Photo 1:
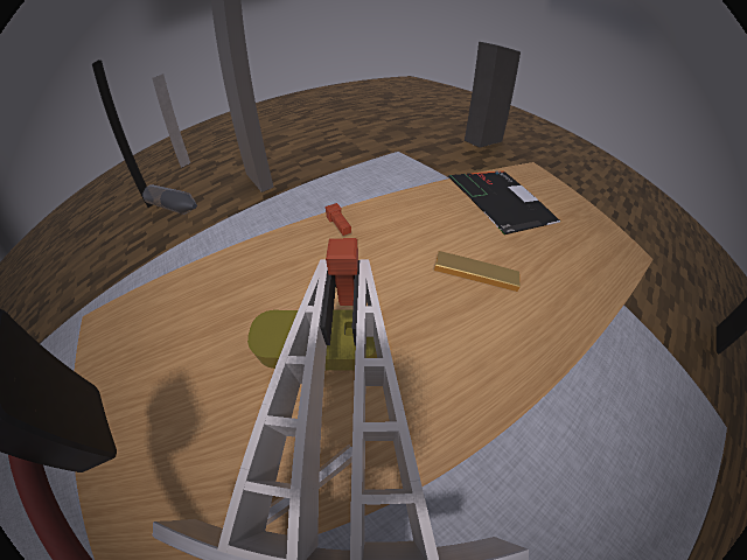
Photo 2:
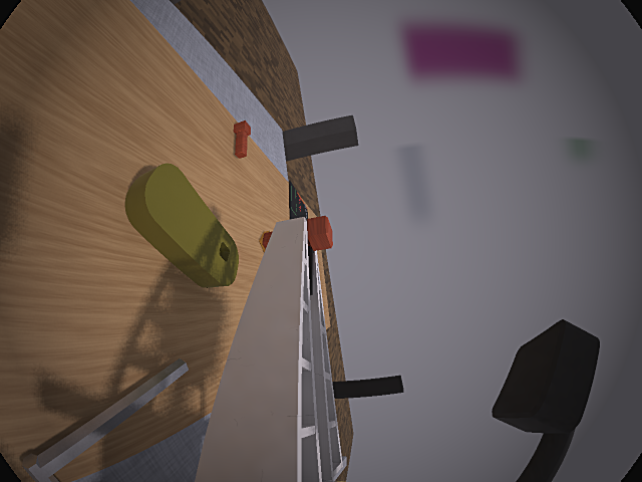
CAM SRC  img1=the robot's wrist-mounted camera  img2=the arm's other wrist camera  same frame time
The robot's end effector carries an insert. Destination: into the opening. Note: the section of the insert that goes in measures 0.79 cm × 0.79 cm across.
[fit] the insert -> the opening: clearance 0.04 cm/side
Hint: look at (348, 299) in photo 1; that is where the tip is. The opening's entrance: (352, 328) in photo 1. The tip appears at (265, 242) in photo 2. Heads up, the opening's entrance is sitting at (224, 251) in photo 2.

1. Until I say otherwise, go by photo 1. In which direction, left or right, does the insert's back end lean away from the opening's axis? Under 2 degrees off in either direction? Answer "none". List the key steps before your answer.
Tip at (348, 299)
30 mm back along its center line: (342, 252)
If it were straight, that would be at (342, 252)
The difference has a component of 0.0 px left
At about 2.64 px/mm, that's 0.0 / 2.64 = 0.0 mm
Its back end leans asin(0.0 / 30) = 0° that way
Final answer: none
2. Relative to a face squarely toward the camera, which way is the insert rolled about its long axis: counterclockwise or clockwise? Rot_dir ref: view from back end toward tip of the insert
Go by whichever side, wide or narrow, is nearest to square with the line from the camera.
clockwise
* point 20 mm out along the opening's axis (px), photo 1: (349, 307)
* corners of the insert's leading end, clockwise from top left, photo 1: (340, 293), (355, 293), (355, 305), (339, 305)
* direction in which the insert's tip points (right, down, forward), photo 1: [0.00, 0.64, 0.77]
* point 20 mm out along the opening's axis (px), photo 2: (256, 246)
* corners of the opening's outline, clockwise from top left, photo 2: (222, 240), (230, 250), (227, 262), (218, 253)
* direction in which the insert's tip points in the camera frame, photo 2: [-0.97, 0.16, 0.19]
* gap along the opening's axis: 25.6 mm
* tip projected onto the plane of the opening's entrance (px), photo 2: (224, 250)
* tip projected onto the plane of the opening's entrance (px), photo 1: (351, 327)
